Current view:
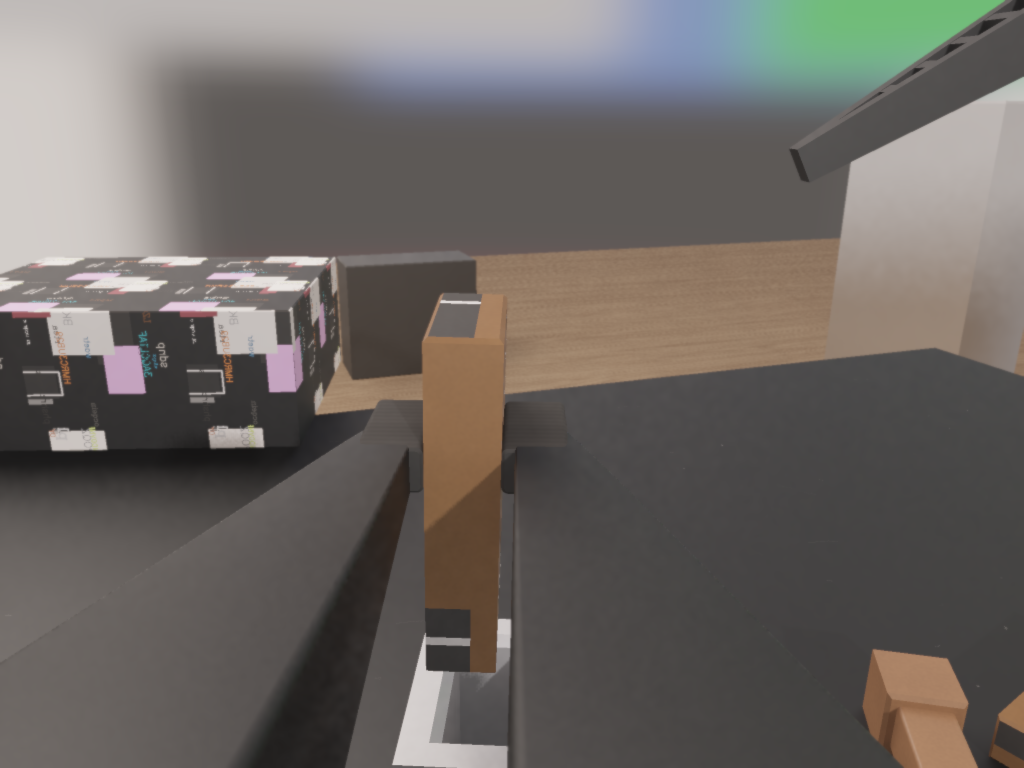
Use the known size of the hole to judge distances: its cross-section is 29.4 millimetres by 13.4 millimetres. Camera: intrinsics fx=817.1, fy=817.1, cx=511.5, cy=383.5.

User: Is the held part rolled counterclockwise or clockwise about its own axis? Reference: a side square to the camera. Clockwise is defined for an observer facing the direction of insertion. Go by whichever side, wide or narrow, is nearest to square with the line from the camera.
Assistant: Clockwise
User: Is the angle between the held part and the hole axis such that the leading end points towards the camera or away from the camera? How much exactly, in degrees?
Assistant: Away, 2°
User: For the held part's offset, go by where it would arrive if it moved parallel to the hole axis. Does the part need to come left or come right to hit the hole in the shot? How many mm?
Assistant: Right, 3.5 mm
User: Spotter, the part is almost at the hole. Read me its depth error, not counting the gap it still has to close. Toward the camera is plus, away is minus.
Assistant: +2.6 mm
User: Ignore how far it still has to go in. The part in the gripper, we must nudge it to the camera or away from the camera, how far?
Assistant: Away from the camera, 2.6 mm.
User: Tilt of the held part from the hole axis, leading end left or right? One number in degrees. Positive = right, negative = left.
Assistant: -1
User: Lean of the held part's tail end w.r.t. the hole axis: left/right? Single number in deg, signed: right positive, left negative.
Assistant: 1
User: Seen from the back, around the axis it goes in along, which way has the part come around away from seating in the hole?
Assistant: Counterclockwise
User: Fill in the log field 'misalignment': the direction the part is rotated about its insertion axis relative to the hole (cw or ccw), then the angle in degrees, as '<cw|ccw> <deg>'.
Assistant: ccw 2
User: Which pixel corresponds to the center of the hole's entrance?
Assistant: (484, 683)
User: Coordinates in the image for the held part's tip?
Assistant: (466, 624)
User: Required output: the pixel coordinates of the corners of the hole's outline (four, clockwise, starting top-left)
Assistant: (459, 638), (520, 640), (514, 738), (441, 735)
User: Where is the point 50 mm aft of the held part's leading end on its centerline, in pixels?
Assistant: (468, 379)
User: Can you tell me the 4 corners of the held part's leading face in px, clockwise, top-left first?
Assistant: (444, 583), (496, 585), (491, 673), (430, 671)
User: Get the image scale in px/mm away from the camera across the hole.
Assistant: 3.3
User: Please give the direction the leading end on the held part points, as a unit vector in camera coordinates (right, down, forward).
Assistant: [-0.03, 0.94, 0.35]
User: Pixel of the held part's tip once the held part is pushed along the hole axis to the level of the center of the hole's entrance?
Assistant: (466, 692)
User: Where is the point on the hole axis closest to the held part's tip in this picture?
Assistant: (484, 616)
